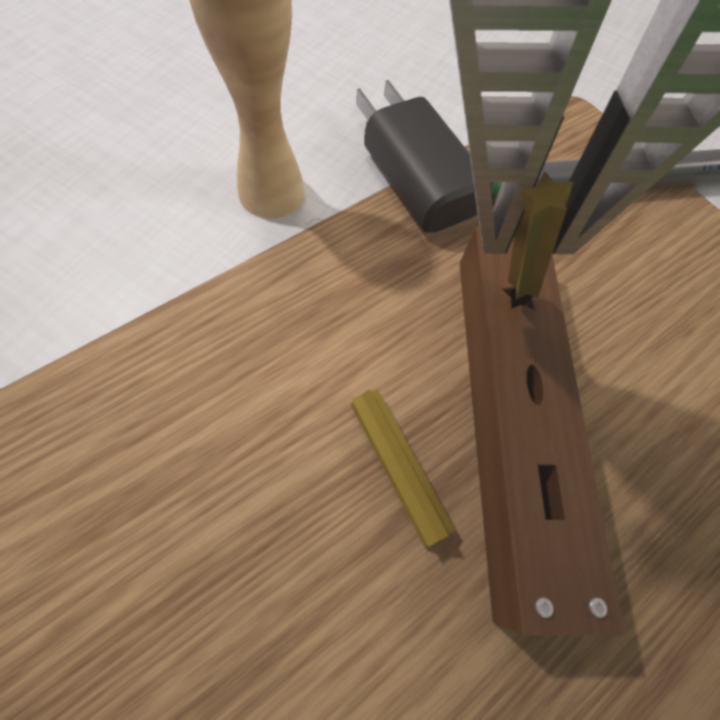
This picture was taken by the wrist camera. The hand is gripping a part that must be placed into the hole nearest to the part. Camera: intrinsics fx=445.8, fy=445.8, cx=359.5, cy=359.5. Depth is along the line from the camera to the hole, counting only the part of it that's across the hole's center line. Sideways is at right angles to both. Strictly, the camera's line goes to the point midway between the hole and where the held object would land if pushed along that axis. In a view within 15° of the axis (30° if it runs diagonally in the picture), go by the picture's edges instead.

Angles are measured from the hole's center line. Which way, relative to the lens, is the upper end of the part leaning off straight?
Toward the lens
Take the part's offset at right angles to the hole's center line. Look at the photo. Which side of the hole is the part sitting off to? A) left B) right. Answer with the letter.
A
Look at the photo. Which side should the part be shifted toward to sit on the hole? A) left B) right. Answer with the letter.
B
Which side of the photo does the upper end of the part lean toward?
The left.
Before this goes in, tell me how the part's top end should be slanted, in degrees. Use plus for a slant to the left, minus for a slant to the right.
-9°
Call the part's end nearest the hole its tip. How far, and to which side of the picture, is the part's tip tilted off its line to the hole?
9° to the right
